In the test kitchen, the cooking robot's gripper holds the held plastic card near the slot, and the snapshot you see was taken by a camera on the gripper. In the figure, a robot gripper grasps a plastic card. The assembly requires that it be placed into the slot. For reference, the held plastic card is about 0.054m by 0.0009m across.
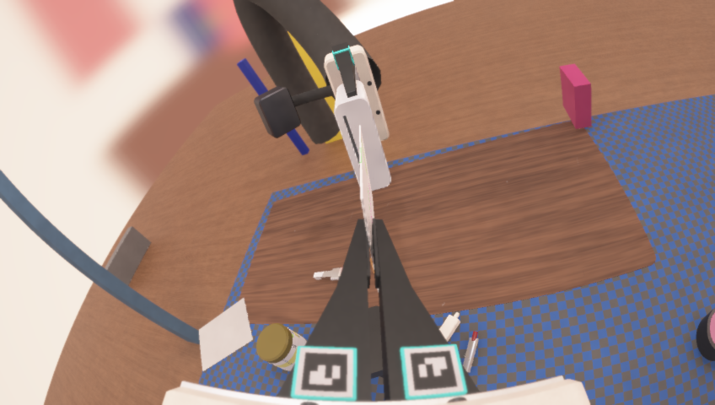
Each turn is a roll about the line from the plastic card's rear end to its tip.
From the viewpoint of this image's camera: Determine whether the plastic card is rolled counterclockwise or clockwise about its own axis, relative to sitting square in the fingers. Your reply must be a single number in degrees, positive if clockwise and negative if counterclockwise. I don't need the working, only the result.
-11
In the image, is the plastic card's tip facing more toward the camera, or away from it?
Away
